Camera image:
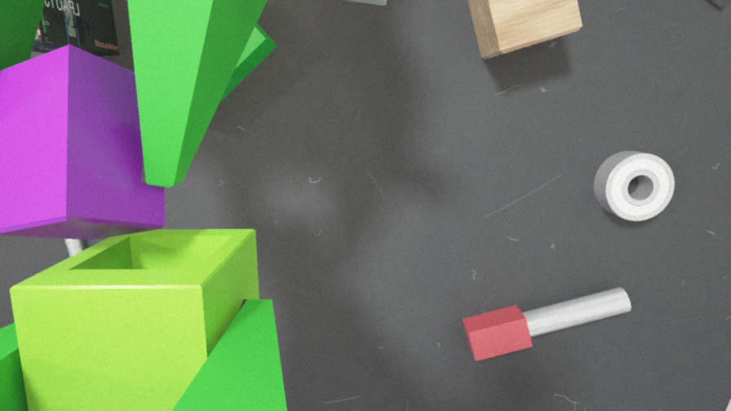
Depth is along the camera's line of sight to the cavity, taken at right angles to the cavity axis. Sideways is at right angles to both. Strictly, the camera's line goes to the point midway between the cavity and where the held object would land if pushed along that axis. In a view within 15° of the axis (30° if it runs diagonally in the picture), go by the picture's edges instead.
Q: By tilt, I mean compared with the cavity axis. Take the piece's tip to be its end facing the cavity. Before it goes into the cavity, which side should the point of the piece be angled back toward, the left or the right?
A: It should be angled back toward the right.
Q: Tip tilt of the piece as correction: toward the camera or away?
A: As correction, the tip should be tilted 20.5° away from the camera.
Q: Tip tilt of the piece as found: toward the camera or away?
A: As found, the tip is tilted 20.5° toward the camera.
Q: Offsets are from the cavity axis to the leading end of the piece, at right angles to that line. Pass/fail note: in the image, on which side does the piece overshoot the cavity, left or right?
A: Left
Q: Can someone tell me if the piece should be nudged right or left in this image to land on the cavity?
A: It should be nudged right.
